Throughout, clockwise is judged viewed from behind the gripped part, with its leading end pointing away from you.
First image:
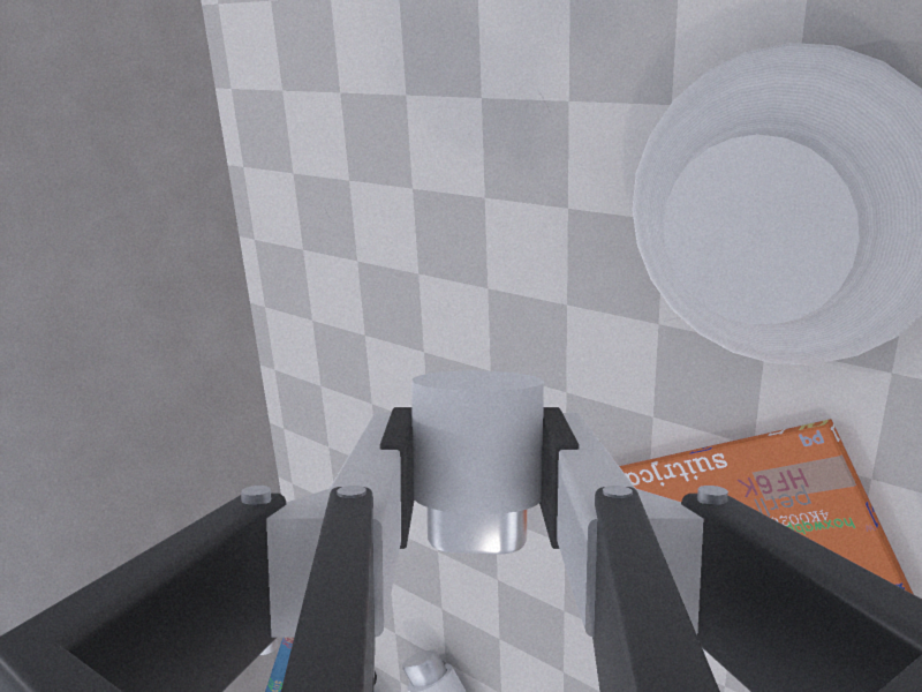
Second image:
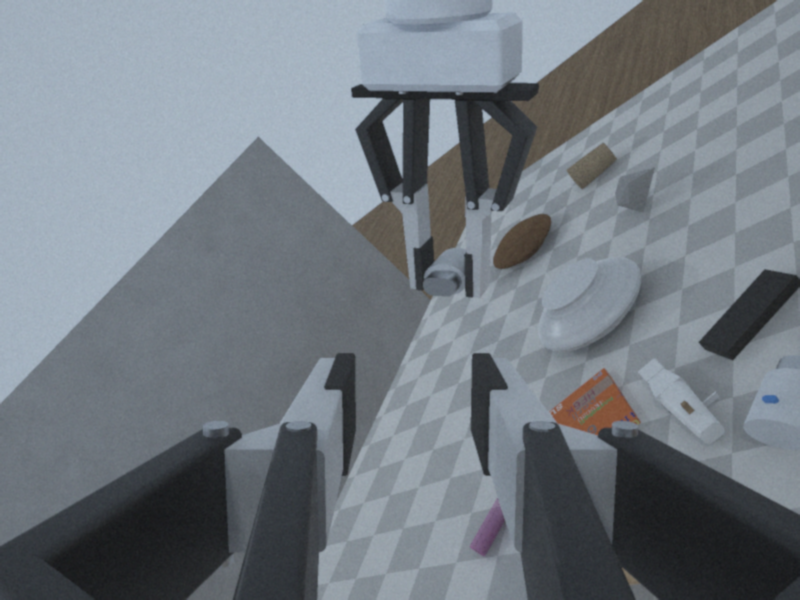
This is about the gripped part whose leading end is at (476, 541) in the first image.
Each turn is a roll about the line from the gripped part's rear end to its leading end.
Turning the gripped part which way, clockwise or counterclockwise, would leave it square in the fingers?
Counterclockwise
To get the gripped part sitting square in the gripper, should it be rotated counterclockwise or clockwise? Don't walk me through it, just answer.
Counterclockwise
